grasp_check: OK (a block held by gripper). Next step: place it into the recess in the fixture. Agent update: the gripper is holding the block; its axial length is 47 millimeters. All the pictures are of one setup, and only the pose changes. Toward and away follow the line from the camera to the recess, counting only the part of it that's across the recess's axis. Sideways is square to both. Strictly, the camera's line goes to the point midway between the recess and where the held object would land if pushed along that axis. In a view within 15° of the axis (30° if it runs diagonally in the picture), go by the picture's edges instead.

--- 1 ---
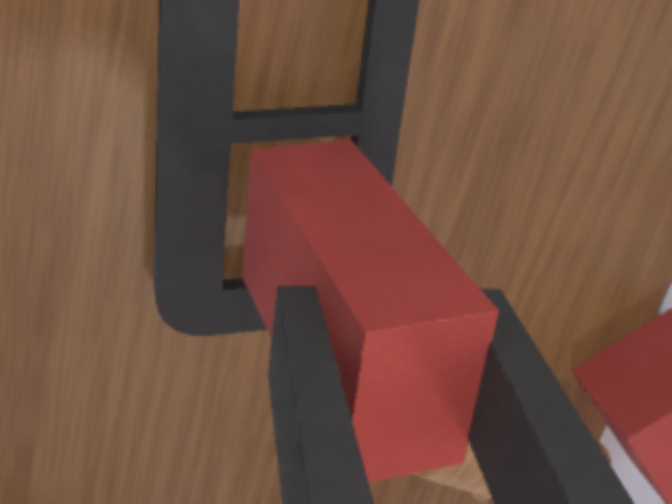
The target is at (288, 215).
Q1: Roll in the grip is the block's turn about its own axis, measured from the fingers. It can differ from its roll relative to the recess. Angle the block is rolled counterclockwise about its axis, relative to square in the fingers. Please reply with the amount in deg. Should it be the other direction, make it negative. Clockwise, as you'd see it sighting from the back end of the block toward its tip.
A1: 0
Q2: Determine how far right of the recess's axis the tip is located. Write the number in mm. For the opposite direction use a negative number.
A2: 1.7
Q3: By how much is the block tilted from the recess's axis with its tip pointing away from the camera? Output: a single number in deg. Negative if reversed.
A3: -2
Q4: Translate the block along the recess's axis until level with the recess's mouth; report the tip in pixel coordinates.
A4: (290, 201)

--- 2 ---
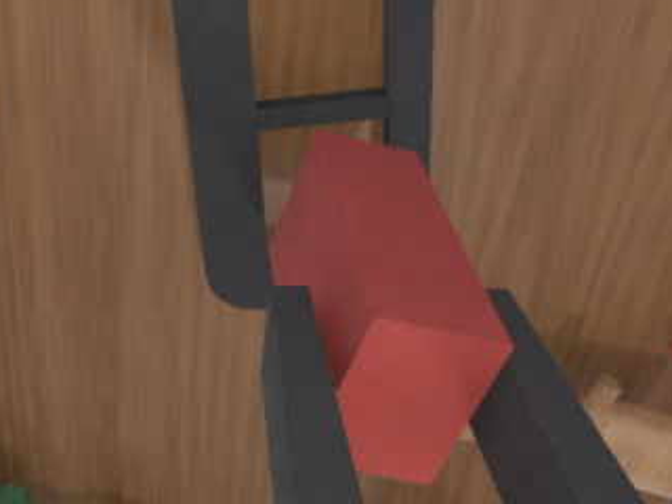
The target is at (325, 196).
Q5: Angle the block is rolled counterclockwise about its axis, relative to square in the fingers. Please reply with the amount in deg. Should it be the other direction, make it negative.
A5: -13
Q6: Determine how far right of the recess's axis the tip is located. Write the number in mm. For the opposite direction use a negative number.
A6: 2.3
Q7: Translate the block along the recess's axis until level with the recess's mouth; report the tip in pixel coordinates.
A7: (332, 180)

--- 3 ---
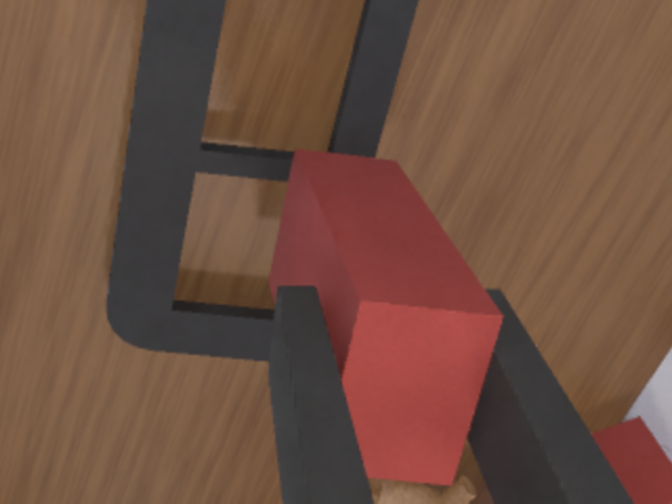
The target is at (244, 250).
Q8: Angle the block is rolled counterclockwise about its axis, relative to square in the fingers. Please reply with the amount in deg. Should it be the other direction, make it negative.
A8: -7
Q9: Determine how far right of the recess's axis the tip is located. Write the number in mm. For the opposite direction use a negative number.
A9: 18.7
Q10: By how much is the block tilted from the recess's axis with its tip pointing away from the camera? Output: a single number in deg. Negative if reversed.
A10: 6
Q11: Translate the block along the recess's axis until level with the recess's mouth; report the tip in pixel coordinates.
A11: (328, 215)

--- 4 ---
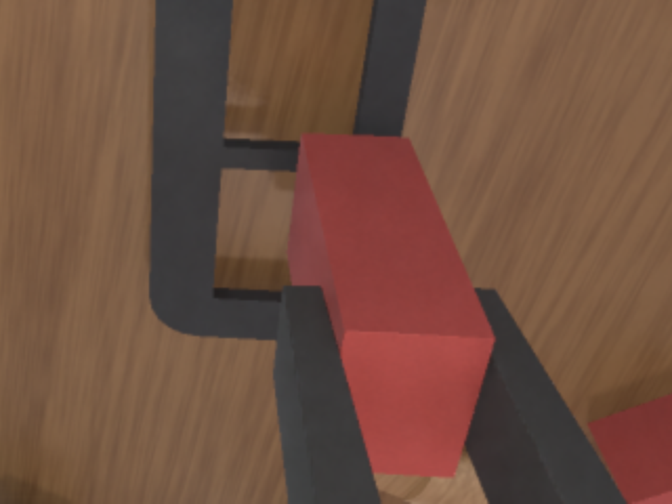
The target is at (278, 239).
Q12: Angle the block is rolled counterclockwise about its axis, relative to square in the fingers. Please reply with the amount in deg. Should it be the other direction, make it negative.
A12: 0
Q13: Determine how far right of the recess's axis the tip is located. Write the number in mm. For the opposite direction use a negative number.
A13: 15.2
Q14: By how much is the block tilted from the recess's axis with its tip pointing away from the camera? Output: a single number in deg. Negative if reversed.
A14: 0
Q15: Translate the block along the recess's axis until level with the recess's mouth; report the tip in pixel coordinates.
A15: (342, 185)

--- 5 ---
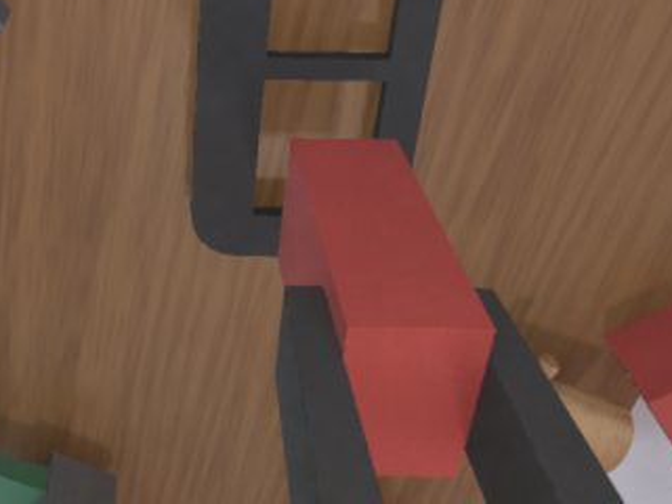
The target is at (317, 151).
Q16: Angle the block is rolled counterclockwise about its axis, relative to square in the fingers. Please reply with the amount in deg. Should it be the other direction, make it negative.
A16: 0
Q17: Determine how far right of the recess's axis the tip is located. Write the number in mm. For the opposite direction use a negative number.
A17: 0.0
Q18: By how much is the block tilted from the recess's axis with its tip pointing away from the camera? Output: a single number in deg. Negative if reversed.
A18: 0
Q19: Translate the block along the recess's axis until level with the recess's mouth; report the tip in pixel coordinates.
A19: (317, 151)

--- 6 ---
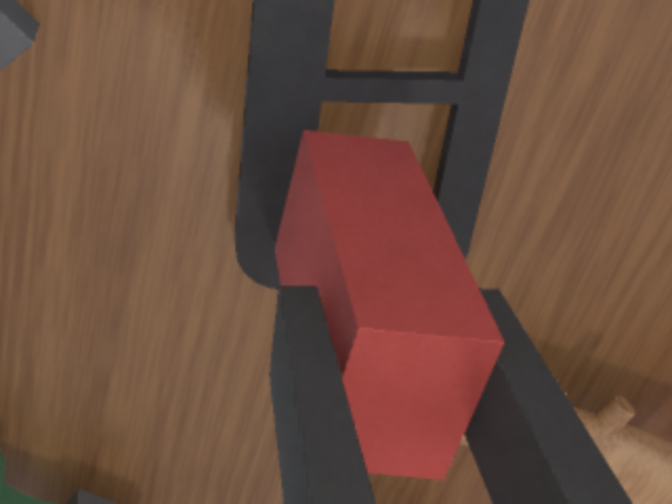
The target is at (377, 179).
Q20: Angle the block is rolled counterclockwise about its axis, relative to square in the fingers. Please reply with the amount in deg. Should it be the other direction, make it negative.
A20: -6
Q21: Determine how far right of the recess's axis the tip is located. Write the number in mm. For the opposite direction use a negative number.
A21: -8.4
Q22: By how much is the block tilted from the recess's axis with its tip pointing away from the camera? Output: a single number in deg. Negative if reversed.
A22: -1
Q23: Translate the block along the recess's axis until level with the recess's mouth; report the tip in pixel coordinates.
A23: (337, 191)

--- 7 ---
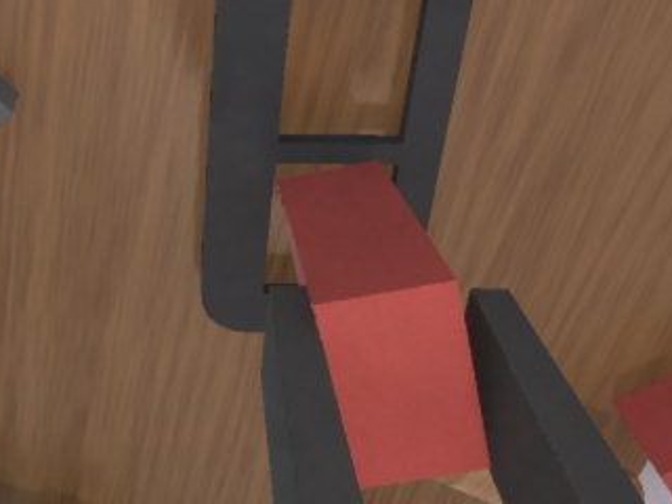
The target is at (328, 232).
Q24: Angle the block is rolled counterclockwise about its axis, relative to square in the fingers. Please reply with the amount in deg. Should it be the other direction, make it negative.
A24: 14
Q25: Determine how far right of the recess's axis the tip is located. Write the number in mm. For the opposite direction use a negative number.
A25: 2.0
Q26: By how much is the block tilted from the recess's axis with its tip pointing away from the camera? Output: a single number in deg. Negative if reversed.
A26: 15
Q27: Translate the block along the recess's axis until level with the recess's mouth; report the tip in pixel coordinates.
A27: (329, 206)

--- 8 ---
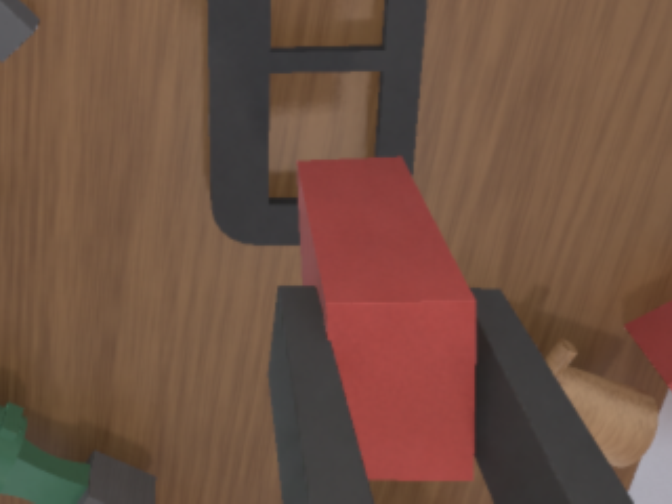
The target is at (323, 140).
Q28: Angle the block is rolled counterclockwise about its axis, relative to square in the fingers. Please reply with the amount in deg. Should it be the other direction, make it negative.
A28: 6
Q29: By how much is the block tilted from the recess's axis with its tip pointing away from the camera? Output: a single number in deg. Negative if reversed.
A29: 6
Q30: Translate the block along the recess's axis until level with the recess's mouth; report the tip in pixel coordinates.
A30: (324, 149)
